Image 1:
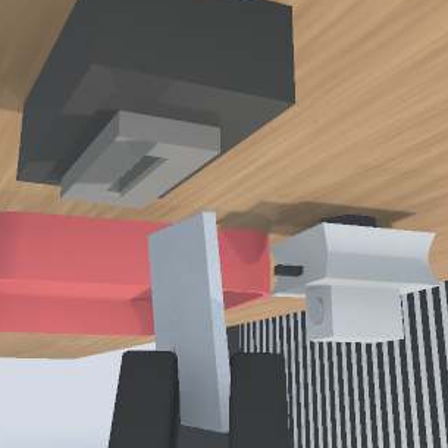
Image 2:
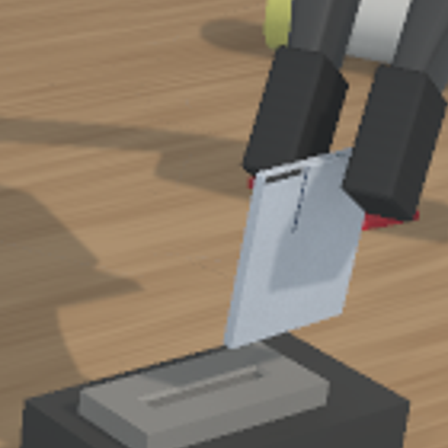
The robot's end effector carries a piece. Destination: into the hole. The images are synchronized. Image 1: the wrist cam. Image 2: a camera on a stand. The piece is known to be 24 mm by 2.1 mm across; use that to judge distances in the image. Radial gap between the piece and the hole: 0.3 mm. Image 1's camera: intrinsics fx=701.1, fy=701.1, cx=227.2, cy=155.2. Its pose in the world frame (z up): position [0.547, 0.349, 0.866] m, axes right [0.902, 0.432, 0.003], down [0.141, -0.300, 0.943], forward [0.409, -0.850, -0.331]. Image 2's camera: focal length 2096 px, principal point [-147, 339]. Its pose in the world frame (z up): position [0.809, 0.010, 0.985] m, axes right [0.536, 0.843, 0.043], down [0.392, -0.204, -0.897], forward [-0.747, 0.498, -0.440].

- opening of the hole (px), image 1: [132, 178]
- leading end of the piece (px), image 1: [178, 223]
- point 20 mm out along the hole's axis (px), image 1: [127, 288]
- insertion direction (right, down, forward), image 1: [0.00, -0.94, 0.33]
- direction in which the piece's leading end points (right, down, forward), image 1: [-0.10, -0.97, 0.23]
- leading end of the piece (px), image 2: [282, 329]
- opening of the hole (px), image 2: [206, 385]
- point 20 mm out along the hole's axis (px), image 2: [220, 276]
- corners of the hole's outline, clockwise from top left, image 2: [143, 398], [256, 366], [267, 373], [154, 405]
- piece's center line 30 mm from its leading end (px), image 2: [317, 170]
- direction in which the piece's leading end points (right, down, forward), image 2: [-0.07, 0.83, 0.56]
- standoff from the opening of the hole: 10.3 mm
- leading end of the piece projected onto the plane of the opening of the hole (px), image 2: [274, 384]
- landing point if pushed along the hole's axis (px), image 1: [179, 165]

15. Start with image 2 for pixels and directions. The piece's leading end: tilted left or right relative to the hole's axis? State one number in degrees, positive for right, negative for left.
-3

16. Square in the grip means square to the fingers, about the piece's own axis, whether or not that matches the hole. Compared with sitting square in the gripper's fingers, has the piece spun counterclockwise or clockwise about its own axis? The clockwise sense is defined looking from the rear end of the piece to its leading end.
clockwise

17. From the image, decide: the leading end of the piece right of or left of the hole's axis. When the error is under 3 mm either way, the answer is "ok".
right

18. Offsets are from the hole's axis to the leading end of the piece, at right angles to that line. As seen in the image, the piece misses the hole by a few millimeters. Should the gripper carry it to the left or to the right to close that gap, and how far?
To the left, 11.1 mm

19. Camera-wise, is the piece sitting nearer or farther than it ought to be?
farther

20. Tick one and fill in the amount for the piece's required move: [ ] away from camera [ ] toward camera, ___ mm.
Toward camera, 4.0 mm

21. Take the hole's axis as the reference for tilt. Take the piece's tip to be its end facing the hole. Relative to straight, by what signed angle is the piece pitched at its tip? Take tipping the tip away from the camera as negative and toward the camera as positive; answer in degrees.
-7°

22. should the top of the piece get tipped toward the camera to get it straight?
no

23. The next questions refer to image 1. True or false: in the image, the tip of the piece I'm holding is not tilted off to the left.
False

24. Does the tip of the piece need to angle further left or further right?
Further right

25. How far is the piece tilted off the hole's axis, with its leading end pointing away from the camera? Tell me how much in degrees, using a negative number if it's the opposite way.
-5

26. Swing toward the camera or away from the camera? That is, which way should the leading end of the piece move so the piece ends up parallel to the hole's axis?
away
